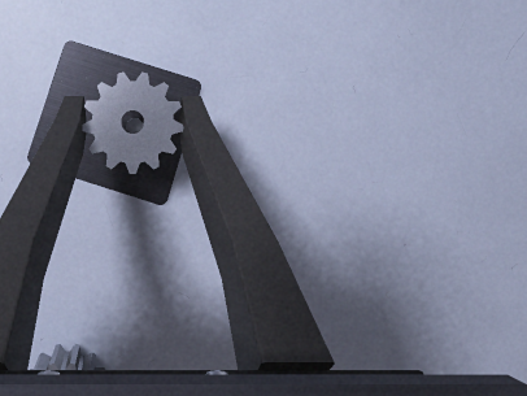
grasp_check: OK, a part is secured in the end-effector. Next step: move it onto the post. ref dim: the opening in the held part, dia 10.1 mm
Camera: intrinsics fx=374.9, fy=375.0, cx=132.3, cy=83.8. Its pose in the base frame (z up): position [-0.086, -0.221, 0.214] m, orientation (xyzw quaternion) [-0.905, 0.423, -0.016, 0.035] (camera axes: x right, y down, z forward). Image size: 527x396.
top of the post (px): [134, 128]
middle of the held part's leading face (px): [132, 121]
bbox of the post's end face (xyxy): [125, 118, 144, 137]
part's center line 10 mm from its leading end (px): [132, 121]
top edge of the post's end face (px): [134, 118]
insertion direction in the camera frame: [0.00, 0.08, 1.00]
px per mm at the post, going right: 2.1
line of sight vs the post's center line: 2°
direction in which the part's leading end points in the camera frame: [0.00, 0.08, 1.00]
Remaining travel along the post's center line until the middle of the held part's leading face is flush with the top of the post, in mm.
Can't tell exactly when looking along the axis: roughly 0 to 7 mm. A side view would help.
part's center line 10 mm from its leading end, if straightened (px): [132, 121]
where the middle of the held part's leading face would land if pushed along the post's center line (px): [132, 121]
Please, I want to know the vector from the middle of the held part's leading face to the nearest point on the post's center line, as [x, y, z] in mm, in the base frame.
[-1.9, -3.0, 0.0]
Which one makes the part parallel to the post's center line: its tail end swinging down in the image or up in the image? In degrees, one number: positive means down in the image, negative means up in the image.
0
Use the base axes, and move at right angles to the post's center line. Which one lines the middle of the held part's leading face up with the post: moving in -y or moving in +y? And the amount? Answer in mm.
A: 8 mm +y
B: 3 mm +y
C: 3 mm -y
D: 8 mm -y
C
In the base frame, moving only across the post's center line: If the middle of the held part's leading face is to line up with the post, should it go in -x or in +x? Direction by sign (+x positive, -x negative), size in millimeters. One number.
-2
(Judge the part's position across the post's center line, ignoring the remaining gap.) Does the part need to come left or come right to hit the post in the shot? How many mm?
Right, 1 mm
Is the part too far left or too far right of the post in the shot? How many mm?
Left, 1 mm
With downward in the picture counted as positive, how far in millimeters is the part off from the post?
-3 mm
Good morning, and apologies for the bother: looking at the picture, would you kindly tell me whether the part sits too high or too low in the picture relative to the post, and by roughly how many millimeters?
Too high, by 3 mm
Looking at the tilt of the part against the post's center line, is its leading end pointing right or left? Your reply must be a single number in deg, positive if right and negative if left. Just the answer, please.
0
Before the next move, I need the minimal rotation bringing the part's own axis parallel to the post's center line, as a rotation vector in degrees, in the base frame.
[0, 0, 0]
